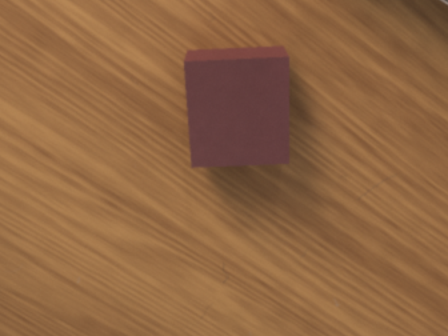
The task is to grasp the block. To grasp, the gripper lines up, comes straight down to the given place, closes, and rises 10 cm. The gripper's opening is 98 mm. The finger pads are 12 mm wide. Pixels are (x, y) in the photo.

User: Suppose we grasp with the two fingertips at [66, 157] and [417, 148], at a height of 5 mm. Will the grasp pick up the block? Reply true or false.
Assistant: true
